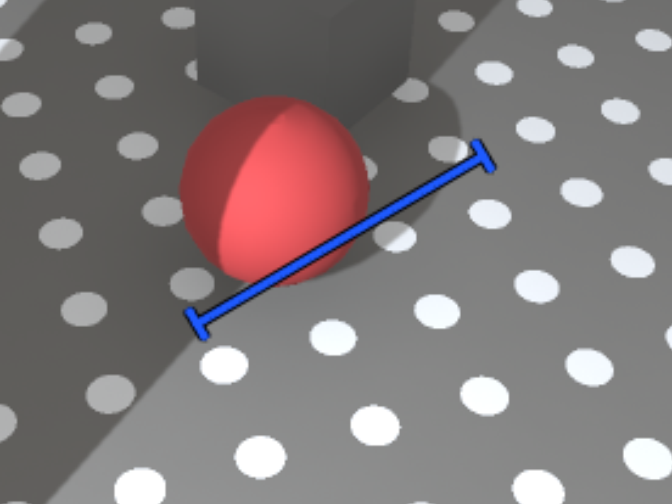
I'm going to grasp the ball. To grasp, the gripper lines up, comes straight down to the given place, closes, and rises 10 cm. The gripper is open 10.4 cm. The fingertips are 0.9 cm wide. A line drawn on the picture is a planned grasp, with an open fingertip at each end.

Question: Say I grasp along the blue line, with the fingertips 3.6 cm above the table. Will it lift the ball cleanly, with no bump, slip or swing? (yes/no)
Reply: no
